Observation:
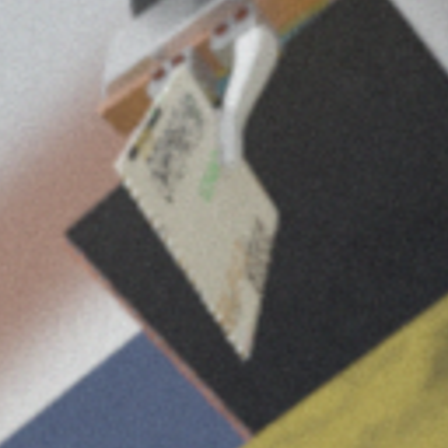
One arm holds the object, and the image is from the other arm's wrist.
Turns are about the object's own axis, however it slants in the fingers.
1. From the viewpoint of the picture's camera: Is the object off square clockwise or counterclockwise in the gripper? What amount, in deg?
Clockwise, 4°

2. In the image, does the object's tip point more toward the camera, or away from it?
Toward

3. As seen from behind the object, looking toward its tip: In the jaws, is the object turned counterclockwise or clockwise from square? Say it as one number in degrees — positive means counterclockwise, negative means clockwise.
4
